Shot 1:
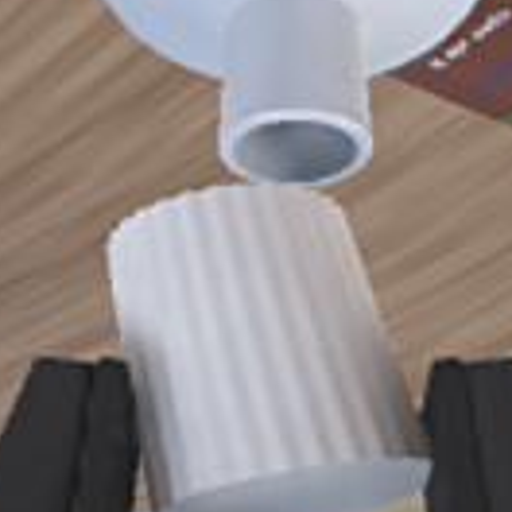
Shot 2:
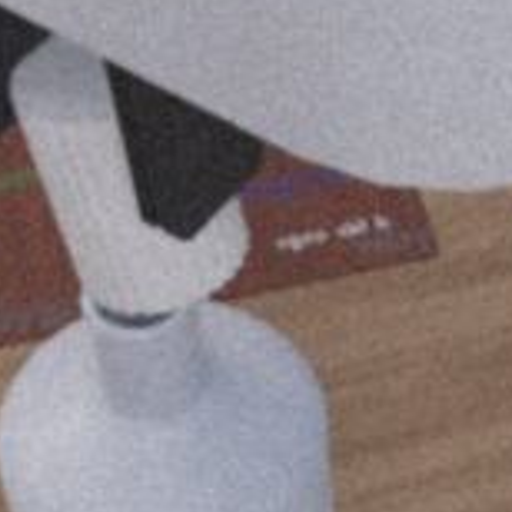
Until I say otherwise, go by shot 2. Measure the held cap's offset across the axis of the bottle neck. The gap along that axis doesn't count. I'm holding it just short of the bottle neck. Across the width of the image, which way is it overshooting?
To the right.
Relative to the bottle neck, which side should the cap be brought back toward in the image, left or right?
Left
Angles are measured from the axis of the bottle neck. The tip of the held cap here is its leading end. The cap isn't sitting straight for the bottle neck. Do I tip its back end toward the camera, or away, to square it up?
Toward
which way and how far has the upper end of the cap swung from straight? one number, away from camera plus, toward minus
+9°
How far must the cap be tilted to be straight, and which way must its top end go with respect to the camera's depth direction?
9 degrees, top end toward the camera
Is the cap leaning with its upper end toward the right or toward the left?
Its upper end is leaning toward the left.
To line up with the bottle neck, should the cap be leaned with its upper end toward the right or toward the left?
Its upper end should be leaned toward the right.
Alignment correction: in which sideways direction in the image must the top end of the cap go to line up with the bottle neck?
Right
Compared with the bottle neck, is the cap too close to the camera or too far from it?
Too close
